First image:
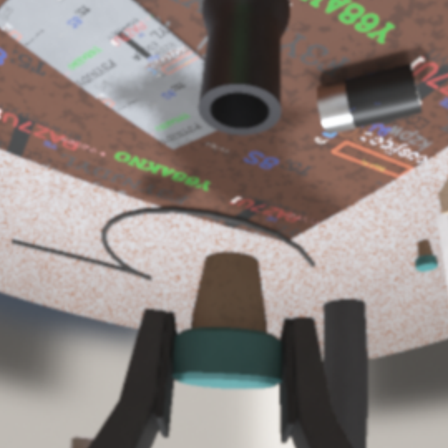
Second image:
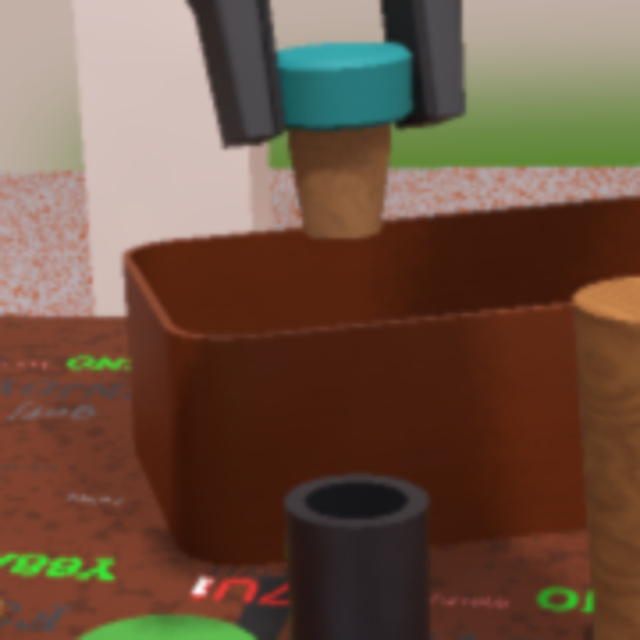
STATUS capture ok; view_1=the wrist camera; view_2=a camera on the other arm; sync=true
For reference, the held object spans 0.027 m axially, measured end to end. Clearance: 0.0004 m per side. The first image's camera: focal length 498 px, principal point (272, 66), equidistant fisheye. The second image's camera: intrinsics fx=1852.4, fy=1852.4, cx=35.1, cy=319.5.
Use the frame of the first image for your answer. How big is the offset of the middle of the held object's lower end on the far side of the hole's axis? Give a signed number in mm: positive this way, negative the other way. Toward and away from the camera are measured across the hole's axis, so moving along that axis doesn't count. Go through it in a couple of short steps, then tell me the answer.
The first image: tip at (231, 261), hole at (239, 111)
The second image: tip at (342, 230), hole at (356, 500)
Let g be the gap along the axis, d the offset away from the first image's camera, and s the offset to the right in the first image
s ≈ 0.1 mm
In the first image it looks 32.4 mm out along the axis: 0.8 g + 0.6 d = 32.4
In the second image it looks 40.7 mm out along the axis: 0.93 g - 0.35 d + 0.12 s = 40.7
Solving: g = 42.7 mm, d = -2.9 mm
So: -2.9
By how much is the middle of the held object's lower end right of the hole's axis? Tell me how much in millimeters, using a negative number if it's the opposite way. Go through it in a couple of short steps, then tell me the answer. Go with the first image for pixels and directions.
Tip at (231, 261), hole at (239, 111)
Gap along the axis ≈ 42.7 mm
Pushed straight in, it lands at (240, 105)
Its miss has a component of 0.4 px right
Scale that way ≈ 3.8 px/mm
Offset = 0.4 / 3.8 = 0.1 mm
So: 0.1
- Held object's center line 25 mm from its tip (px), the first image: (226, 374)
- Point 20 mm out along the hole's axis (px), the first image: (235, 176)
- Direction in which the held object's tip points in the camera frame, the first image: [0.01, -0.74, 0.68]
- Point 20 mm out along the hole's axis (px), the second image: (352, 378)
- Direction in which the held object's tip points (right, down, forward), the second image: [0.08, 0.96, 0.27]
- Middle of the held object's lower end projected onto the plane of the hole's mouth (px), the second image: (350, 494)
